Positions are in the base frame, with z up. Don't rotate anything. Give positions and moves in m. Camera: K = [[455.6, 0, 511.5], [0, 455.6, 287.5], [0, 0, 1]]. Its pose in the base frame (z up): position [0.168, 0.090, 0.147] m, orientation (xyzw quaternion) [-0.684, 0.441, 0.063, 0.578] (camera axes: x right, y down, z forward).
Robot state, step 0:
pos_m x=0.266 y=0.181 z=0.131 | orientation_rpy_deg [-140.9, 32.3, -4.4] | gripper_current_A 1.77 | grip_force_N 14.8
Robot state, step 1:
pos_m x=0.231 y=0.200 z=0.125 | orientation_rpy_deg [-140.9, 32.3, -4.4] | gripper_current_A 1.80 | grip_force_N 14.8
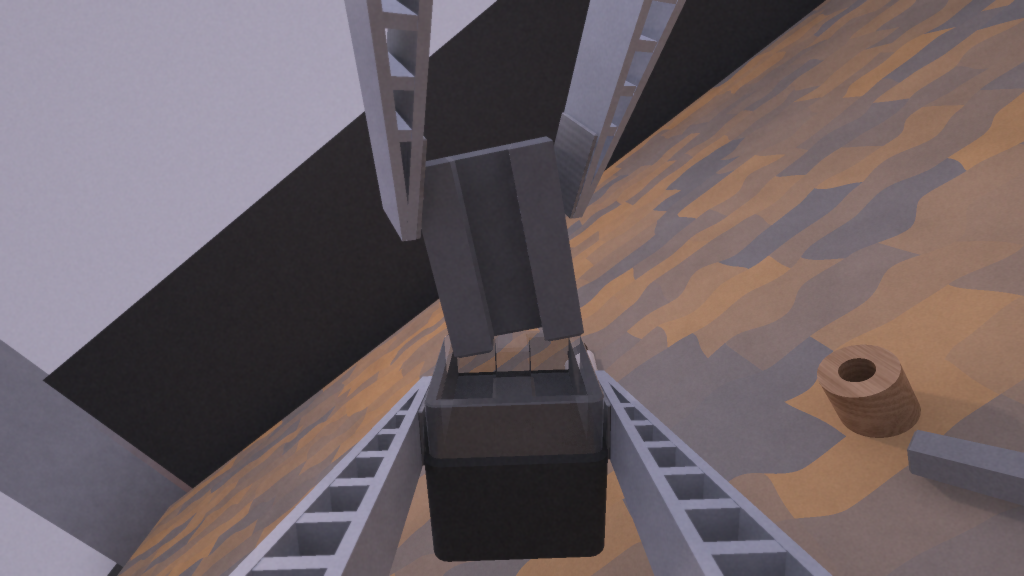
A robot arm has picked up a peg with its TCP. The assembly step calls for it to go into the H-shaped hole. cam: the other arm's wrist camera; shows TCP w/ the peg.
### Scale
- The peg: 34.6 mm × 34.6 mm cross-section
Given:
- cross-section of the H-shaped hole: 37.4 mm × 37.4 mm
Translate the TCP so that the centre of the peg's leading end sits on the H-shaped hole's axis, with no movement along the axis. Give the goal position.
x=0.226 y=0.196 z=0.127
